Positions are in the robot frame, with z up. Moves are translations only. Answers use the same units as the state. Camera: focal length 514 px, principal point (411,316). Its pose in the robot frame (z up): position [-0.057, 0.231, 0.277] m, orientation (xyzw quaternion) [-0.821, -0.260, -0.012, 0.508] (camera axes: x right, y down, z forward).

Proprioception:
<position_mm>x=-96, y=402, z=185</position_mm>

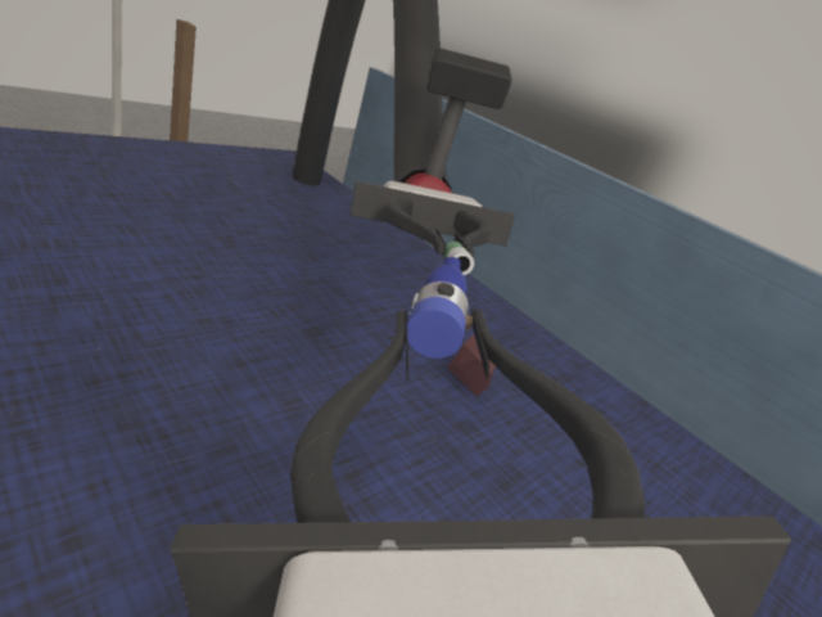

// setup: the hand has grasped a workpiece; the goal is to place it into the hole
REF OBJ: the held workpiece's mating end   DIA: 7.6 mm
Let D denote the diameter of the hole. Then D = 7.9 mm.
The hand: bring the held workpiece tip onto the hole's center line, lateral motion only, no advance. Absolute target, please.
x=-91, y=405, z=185
